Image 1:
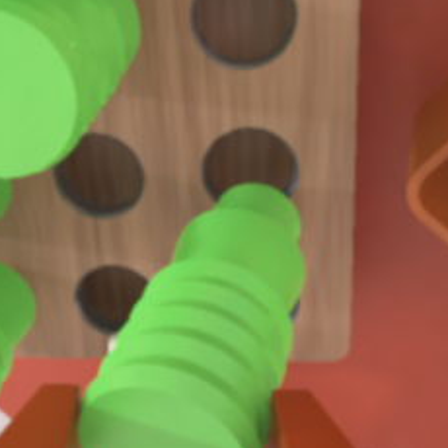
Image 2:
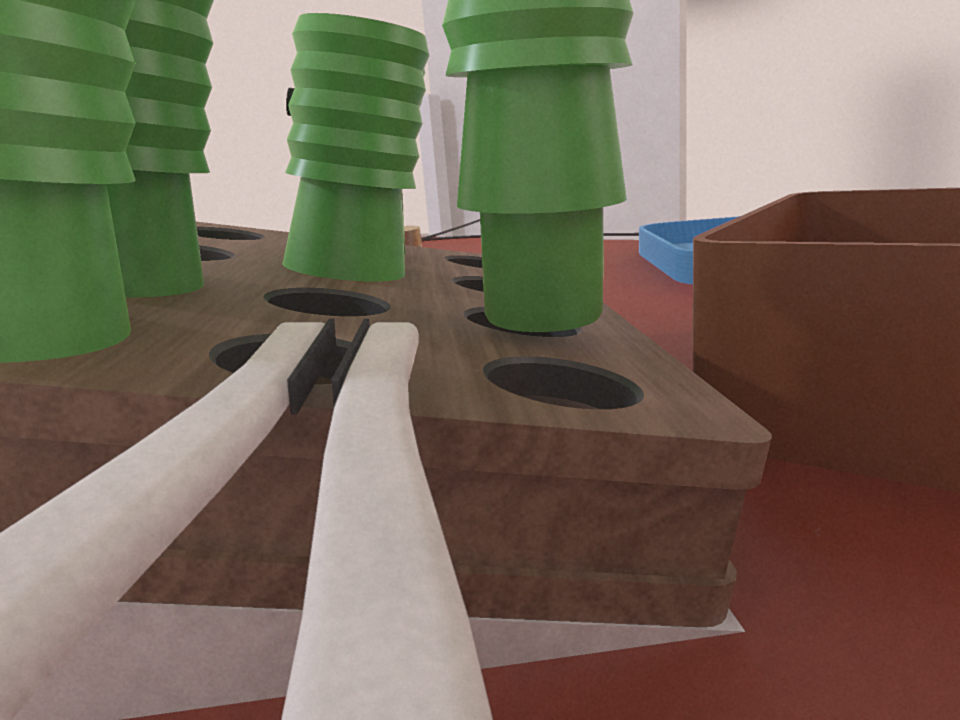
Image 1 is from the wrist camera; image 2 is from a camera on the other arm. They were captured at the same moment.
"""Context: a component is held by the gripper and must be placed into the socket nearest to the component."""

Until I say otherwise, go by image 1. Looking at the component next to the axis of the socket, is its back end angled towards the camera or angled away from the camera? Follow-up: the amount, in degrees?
Away, 3°
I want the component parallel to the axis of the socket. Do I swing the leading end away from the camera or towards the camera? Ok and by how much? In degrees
Away, 3°
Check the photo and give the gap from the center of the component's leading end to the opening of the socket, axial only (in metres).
0.0044 m
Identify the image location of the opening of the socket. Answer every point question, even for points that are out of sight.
(249, 173)
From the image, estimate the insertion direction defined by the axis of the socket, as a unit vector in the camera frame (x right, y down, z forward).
[0.13, -0.42, 0.90]
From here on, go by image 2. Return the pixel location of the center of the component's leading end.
(543, 315)
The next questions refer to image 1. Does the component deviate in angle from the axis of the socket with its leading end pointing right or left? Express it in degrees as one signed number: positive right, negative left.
10
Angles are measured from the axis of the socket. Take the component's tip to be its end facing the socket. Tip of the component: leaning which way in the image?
Right
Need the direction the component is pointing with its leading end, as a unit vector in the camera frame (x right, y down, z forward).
[0.30, -0.46, 0.84]
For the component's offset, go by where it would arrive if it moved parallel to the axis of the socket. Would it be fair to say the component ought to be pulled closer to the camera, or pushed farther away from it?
pulled
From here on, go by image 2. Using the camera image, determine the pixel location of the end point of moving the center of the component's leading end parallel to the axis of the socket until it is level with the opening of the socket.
(540, 335)
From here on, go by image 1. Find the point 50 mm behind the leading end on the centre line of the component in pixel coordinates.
(211, 331)
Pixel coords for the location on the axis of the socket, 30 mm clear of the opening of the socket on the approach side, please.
(245, 222)
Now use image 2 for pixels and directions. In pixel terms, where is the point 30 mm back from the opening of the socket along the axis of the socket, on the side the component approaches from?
(542, 186)
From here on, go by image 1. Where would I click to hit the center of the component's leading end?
(257, 220)
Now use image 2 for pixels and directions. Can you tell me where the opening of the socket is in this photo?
(522, 320)
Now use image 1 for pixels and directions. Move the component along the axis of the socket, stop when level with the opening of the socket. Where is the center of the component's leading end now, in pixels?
(257, 213)
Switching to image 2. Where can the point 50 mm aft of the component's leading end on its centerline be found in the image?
(537, 56)
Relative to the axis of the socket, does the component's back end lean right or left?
Left
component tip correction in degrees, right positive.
-10
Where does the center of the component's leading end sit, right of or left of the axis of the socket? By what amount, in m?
Right, 0.0043 m
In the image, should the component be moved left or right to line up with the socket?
Left
